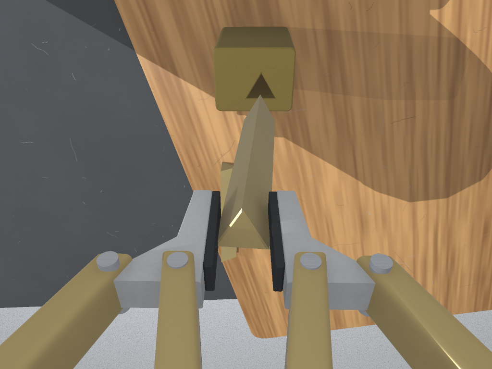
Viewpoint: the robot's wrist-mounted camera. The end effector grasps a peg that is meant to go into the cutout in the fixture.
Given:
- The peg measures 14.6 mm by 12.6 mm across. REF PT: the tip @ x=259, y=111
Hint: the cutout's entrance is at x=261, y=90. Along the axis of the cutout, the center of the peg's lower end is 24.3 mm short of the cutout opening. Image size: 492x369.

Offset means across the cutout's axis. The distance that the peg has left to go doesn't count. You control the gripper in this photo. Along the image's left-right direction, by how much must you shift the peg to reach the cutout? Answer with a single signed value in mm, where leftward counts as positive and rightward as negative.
-0.9 mm
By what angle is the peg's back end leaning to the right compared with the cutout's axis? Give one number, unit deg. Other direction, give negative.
-3
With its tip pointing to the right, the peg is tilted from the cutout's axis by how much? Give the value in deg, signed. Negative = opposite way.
3
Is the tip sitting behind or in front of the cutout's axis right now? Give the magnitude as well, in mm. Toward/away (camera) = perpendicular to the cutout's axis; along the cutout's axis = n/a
1.6 mm behind
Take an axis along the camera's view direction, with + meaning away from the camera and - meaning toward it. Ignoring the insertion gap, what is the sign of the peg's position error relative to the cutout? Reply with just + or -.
+
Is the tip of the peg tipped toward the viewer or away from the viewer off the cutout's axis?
away
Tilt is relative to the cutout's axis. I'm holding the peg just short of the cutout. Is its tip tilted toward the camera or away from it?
Away from the camera.
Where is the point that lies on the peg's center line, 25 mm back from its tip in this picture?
x=256, y=132
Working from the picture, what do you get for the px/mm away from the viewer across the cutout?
1.9
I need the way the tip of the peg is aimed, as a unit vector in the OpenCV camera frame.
[0.09, -0.51, 0.85]
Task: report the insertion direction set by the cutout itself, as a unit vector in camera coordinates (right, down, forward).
[0.04, -0.55, 0.83]
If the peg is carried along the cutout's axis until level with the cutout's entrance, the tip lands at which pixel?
x=259, y=93
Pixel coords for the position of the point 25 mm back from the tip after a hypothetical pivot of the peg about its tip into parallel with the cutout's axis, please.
x=260, y=135
